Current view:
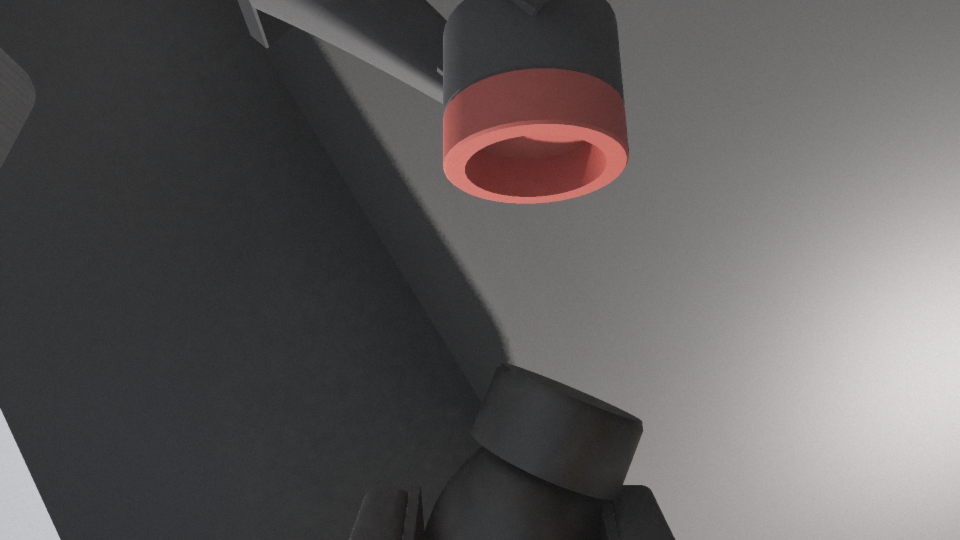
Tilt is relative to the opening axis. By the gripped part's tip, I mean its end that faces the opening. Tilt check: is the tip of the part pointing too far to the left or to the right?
right
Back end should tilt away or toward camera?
toward
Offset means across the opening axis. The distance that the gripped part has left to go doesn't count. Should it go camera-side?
No.
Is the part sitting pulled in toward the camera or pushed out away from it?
Pulled in toward the camera, 1 mm.
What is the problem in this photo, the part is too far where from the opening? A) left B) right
B
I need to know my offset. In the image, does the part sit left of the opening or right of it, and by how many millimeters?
Right of it, 3 mm
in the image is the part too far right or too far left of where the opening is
too far right
